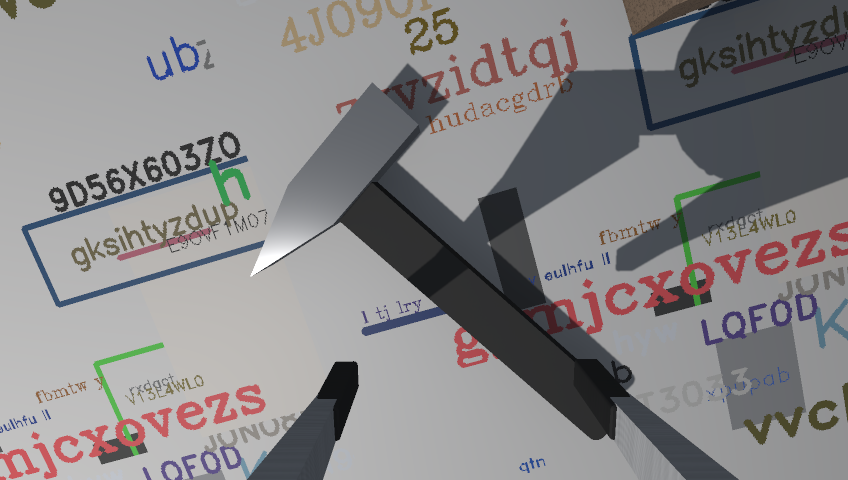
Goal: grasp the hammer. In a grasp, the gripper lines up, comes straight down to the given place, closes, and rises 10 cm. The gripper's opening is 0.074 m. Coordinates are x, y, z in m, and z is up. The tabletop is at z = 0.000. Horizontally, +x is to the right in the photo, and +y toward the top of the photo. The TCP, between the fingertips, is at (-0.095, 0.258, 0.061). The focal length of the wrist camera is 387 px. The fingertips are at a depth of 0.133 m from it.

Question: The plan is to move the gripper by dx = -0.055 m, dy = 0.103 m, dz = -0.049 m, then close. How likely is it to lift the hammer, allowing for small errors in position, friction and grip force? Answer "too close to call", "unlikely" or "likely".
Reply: unlikely

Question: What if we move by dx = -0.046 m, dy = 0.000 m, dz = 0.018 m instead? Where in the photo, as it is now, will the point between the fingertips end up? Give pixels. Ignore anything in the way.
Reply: (318, 400)

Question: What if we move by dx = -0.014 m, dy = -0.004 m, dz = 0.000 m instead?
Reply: (424, 384)

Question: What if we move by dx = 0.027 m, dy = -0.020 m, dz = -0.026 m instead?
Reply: (524, 387)

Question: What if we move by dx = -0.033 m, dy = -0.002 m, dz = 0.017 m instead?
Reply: (359, 406)

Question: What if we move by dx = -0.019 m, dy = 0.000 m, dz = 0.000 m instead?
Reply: (411, 373)

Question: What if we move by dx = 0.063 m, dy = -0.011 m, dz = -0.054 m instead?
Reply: (585, 340)
